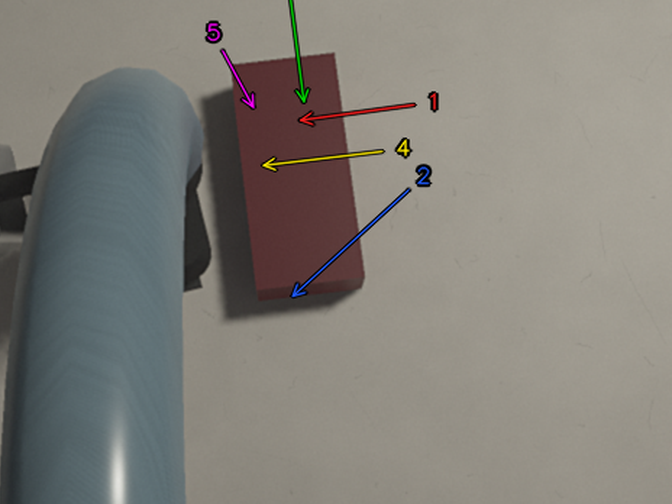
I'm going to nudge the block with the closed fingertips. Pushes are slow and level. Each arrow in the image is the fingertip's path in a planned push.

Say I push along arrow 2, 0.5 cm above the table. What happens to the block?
It slides, and turns clockwise by about 30° (seen from above).
